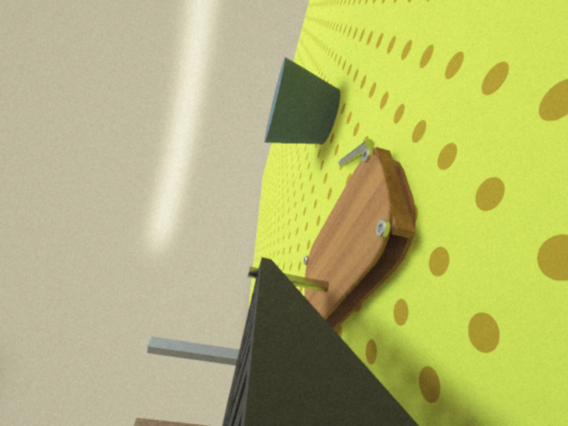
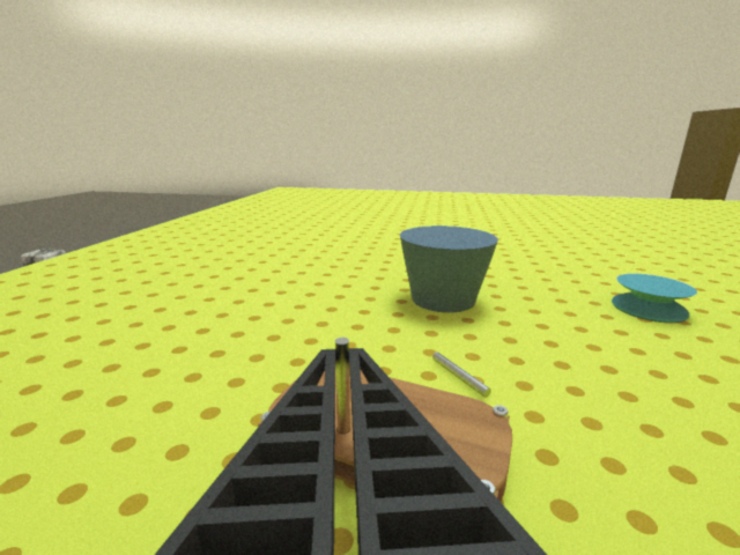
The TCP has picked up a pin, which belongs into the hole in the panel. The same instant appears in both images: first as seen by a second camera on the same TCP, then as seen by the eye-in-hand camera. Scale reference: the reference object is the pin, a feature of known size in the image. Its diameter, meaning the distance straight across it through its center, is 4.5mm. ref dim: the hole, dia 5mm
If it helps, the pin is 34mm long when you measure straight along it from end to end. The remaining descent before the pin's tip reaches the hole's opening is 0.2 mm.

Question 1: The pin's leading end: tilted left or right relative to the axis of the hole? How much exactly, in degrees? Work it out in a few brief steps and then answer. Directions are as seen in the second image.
Leading end at (343, 428)
30 mm back along its center line: (342, 352)
If it were straight, that would be at (342, 352)
The difference has a component of 0.0 px right
At about 3.15 px/mm, that's 0.0 / 3.15 = 0.0 mm
Its tail end leans asin(0.0 / 30) = 0° that way
Final answer: 0 deg
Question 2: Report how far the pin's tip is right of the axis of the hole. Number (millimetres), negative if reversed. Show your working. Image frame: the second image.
Leading end at (343, 428), hole at (343, 429)
Gap along the axis ≈ 0.2 mm
Pushed straight in, it lands at (343, 429)
Its miss has a component of 0.2 px right
Scale that way ≈ 2.91 px/mm
Offset = 0.2 / 2.91 = 0.1 mm
Final answer: 0.1
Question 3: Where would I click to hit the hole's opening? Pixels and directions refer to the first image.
(326, 286)
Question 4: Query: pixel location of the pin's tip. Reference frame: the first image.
(326, 286)
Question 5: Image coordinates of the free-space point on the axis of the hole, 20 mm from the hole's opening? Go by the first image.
(281, 278)
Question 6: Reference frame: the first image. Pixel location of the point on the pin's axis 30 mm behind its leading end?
(258, 273)
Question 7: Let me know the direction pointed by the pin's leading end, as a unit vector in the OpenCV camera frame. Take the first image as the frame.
[0.96, 0.22, 0.15]
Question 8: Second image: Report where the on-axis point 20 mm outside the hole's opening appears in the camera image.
(342, 379)
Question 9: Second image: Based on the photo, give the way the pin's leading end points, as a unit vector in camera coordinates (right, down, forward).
[-0.01, 0.94, 0.34]
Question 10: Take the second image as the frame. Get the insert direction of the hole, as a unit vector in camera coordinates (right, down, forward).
[-0.01, 0.94, 0.34]
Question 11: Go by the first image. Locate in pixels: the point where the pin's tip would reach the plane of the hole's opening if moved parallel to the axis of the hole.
(326, 286)
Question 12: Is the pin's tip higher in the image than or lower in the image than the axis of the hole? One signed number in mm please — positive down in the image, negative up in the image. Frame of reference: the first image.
0.0
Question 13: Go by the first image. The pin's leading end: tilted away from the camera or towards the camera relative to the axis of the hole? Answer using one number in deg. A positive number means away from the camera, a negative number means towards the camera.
0
